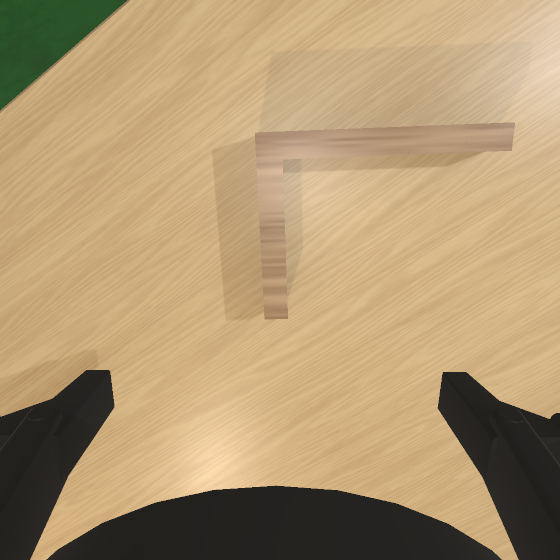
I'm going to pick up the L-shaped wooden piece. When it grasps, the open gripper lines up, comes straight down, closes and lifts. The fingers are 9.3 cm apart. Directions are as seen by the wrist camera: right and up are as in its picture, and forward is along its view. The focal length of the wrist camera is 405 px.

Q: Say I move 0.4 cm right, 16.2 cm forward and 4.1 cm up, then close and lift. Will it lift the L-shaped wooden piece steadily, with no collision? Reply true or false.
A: true

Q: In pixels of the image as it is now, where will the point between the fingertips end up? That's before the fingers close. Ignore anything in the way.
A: [285, 266]

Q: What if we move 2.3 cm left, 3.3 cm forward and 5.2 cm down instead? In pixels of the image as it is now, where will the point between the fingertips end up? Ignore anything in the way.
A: [214, 509]

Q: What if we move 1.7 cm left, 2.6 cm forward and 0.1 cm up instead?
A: [229, 366]

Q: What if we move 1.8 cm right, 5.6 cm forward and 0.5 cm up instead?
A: [319, 342]

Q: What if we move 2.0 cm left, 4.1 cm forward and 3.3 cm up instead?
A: [226, 275]
